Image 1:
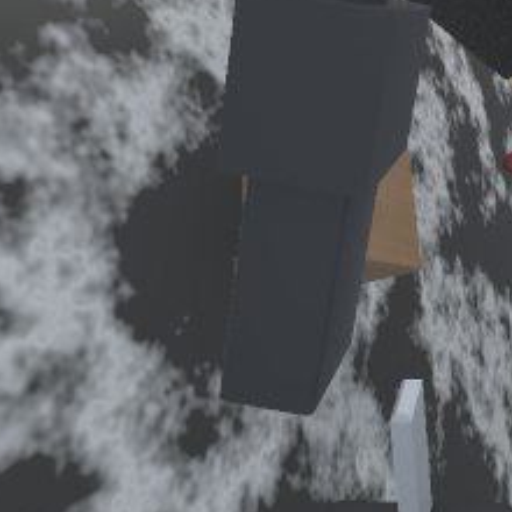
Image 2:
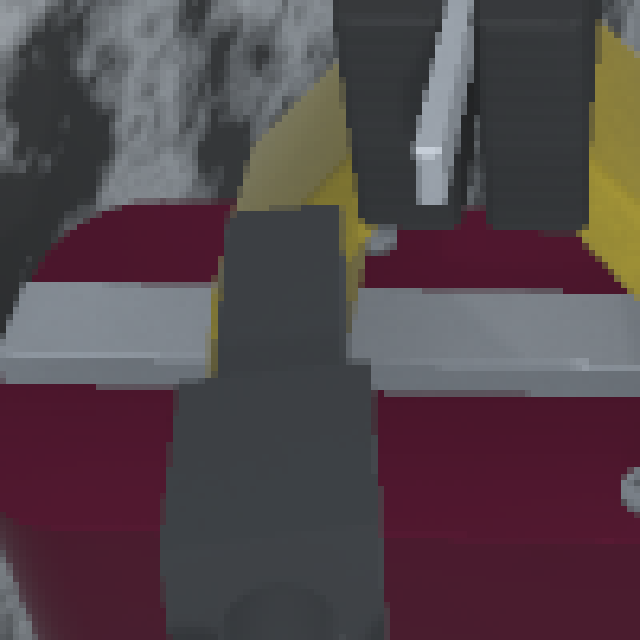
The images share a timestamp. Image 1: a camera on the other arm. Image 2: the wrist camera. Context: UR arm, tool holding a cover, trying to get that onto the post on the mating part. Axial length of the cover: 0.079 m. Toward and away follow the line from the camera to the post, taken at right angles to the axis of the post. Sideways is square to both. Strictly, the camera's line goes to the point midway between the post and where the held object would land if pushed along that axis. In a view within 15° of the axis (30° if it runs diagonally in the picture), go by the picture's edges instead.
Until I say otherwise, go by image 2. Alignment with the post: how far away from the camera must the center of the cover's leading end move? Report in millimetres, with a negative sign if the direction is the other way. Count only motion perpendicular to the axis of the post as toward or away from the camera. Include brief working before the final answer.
Image 2: leading end at (288, 274), post at (428, 180)
Image 1: leading end at (290, 369), post at (406, 395)
Let g be the gap along the axis, d the offset away from image 2's camera, and s the offset to the right in image 2
s ≈ -8.8 mm
In image 2 it looks 8.9 mm out along the axis: 0.66 g + 0.75 d + 0.03 s = 8.9
In image 1 it looks 4.4 mm out along the axis: 0.73 g - 0.59 d - 0.35 s = 4.4
Solving: g = 6.8 mm, d = 6.2 mm
=> -6.2
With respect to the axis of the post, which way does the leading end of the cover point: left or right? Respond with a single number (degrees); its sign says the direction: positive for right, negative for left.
-9
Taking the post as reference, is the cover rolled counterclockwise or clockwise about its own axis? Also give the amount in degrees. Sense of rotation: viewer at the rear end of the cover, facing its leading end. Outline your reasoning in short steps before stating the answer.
Across its leading end, its midline runs from (232, 279) to (345, 268)
Matched to the post, that would run from (232, 280) to (345, 268)
So it's rolled about 0°
=> 0°
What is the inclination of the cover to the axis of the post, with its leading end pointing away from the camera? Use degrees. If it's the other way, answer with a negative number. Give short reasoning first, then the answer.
Leading end at (288, 274)
30 mm back along its center line: (281, 551)
If it were straight, that would be at (189, 609)
The difference has a component of 61.6 px towards the camera
At about 10.48 px/mm, that's 61.6 / 10.48 = 5.9 mm
Its rear end leans asin(5.9 / 30) = 11° that way, so its leading end points away from the camera
=> 11
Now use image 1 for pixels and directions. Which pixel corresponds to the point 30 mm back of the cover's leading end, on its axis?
(335, 77)
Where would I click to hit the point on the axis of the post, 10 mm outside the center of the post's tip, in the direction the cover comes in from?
(399, 319)
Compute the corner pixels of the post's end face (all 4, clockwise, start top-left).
(406, 378), (416, 379), (406, 413), (395, 413)
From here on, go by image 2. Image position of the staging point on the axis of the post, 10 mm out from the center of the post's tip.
(410, 268)
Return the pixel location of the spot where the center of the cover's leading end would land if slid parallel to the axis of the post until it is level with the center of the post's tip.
(306, 214)
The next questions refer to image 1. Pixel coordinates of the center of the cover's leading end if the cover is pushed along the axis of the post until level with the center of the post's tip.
(299, 423)
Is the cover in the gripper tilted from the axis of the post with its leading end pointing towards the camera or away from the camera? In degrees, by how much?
Towards, 4°
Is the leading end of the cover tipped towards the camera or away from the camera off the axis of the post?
Towards
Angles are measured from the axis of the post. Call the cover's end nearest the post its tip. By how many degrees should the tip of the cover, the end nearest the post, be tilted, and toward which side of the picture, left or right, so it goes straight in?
14° to the right
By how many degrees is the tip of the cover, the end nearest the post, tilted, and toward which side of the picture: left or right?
14° to the left
